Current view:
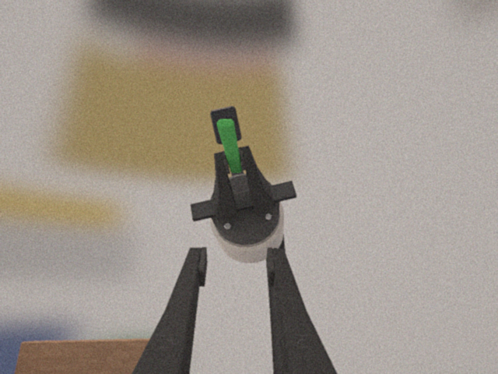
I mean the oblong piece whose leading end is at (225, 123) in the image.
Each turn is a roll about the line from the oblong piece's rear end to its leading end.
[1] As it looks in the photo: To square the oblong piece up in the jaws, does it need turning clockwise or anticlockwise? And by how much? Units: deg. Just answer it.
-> 11 degrees anticlockwise
